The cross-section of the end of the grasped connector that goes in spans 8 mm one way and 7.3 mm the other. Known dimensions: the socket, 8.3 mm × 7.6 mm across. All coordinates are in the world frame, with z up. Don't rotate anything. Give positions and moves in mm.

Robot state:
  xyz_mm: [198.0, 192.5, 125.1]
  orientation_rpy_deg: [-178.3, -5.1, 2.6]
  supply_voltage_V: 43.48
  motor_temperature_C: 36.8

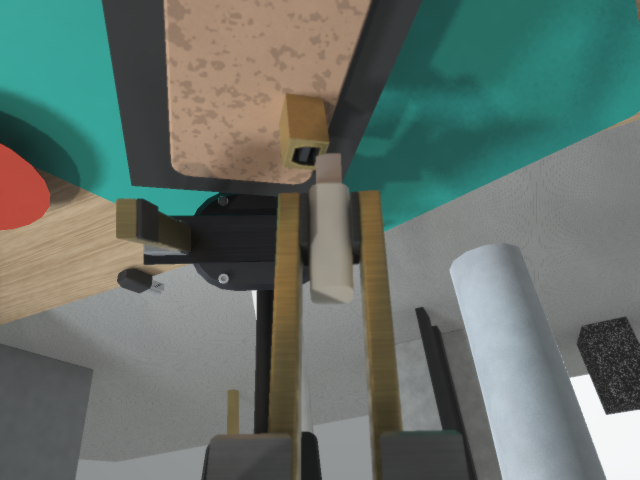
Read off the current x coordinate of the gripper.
198.0 mm

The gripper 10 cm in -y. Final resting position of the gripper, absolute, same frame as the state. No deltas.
[198.0, 92.5, 125.1]

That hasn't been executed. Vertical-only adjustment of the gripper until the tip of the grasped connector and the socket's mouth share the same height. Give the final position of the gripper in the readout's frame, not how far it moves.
[198.0, 192.5, 121.6]
